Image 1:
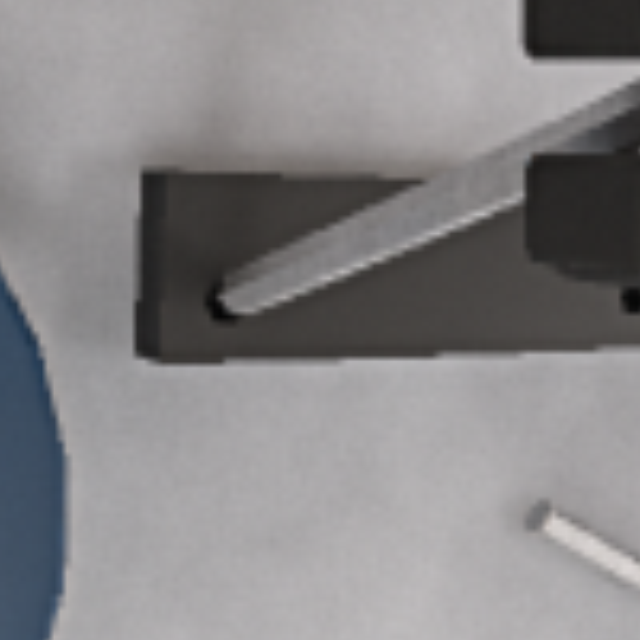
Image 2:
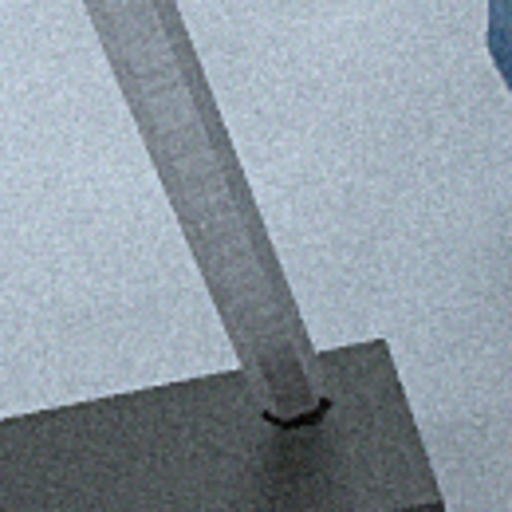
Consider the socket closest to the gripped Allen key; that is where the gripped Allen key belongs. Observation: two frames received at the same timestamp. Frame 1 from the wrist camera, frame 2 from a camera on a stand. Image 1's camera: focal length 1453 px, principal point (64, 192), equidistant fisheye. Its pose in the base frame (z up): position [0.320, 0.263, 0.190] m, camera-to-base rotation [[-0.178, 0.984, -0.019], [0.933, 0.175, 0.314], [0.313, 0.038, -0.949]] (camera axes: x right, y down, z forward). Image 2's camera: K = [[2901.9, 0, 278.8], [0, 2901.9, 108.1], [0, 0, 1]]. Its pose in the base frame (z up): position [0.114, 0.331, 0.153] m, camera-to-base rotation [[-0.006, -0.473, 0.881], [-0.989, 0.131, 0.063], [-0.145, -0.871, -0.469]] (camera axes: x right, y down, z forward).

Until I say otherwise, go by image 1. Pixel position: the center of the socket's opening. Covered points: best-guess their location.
(226, 302)
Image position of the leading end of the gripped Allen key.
(236, 295)
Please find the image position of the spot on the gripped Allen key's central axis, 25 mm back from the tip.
(348, 246)
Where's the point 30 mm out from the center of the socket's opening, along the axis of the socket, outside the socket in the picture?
(331, 329)
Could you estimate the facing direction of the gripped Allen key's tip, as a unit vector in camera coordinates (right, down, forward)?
[-0.45, 0.30, 0.84]
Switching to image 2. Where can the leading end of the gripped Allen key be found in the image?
(292, 392)
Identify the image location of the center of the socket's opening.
(296, 409)
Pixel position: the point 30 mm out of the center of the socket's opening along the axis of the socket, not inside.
(245, 114)
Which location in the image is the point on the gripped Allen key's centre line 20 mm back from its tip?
(236, 257)
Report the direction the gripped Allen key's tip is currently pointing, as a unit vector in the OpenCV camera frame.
[0.23, 0.63, 0.74]
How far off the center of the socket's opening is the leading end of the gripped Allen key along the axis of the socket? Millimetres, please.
2.7 mm
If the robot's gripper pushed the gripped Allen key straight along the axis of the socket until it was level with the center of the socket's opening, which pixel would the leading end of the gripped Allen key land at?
(296, 417)
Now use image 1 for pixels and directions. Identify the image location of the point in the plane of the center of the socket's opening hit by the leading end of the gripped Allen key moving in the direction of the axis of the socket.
(228, 293)
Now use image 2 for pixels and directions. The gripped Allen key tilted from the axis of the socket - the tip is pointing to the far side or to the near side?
far side
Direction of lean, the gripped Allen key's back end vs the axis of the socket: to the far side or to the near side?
near side
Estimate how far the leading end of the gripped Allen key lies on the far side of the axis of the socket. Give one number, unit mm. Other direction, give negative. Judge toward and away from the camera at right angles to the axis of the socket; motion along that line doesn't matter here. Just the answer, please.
-1.3
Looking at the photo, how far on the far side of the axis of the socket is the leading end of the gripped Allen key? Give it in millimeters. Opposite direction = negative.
-1.3
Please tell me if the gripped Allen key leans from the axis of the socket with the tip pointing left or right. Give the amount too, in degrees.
right, 8 degrees
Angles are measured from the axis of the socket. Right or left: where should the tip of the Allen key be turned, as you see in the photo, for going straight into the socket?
left
